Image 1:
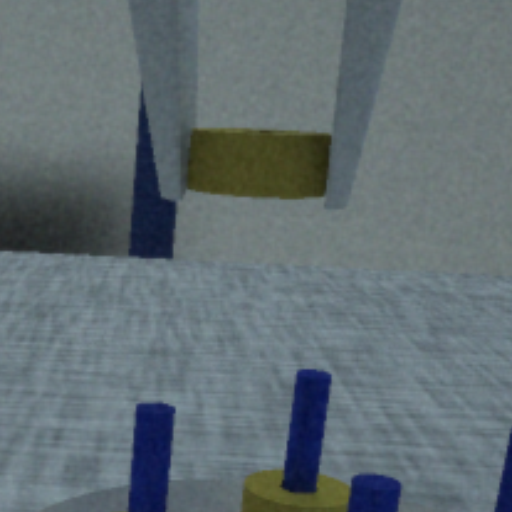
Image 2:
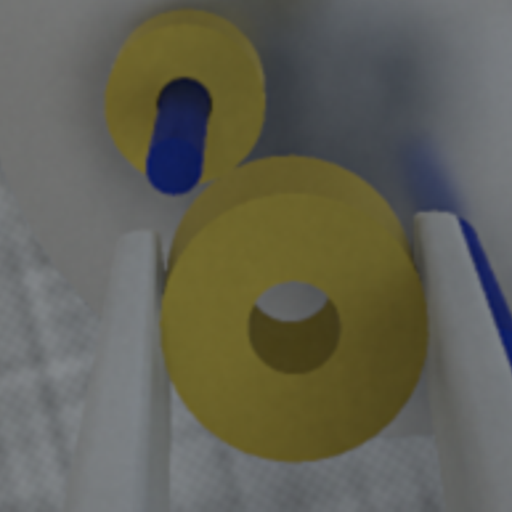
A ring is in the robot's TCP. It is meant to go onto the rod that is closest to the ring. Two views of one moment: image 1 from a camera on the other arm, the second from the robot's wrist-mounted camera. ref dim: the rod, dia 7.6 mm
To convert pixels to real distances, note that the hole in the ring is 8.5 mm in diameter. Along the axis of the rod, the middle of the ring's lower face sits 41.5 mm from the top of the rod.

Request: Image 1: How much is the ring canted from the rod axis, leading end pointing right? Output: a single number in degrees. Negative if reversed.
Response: -0.4
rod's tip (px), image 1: [155, 407]
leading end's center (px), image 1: [255, 191]
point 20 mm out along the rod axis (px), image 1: [164, 305]
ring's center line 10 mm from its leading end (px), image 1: [262, 133]
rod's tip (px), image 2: [174, 166]
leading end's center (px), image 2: [289, 278]
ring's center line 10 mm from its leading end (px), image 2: [294, 326]
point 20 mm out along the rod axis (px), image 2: [163, 227]
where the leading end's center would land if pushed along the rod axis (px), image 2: [280, 139]
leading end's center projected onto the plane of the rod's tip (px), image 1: [231, 412]
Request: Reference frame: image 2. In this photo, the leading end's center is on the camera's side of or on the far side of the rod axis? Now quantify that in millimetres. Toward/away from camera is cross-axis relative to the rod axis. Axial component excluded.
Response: camera's side, 4 mm
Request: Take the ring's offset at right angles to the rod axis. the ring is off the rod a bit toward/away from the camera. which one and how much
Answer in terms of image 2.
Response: toward, 4 mm
